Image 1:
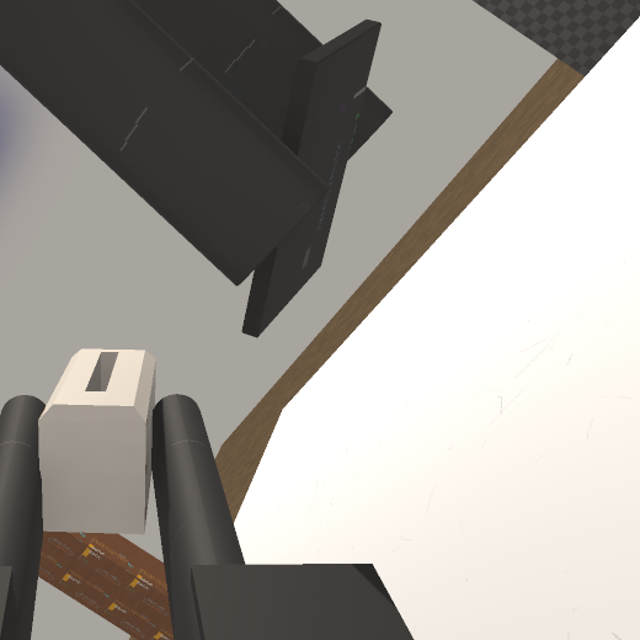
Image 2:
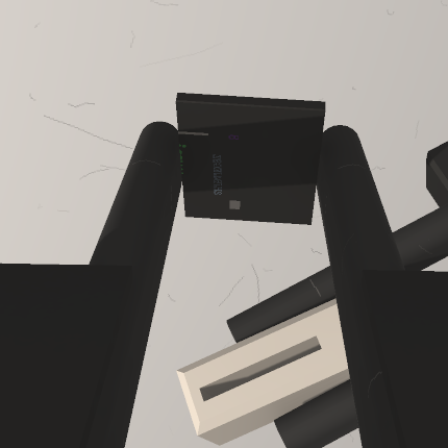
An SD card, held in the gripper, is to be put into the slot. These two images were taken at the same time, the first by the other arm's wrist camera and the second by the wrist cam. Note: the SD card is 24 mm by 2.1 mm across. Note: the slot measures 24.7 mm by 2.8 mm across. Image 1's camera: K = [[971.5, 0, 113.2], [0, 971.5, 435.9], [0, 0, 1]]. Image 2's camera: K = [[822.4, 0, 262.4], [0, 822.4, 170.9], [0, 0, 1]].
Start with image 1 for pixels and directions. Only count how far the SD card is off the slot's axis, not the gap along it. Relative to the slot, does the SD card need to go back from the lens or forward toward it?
Back from the lens, 10 mm.

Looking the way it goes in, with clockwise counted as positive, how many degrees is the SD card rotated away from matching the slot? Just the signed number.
+23

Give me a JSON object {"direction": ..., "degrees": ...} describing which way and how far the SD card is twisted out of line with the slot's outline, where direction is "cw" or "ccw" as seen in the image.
{"direction": "cw", "degrees": 23}

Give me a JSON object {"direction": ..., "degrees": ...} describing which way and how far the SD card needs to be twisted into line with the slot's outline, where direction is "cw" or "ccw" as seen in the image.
{"direction": "ccw", "degrees": 23}

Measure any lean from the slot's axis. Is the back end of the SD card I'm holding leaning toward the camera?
Yes.

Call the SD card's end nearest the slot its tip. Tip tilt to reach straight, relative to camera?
19° toward the camera.

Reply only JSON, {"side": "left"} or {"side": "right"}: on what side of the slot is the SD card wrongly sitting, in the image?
{"side": "right"}

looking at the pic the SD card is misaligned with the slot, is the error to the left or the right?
to the right

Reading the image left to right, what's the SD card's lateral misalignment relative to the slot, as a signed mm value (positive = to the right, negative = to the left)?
+24 mm

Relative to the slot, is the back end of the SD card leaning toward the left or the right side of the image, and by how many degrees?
Toward the right side, 7 degrees

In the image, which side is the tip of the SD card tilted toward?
Left

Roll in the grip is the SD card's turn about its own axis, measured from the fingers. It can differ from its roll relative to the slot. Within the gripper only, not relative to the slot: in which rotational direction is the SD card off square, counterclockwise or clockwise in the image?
Clockwise
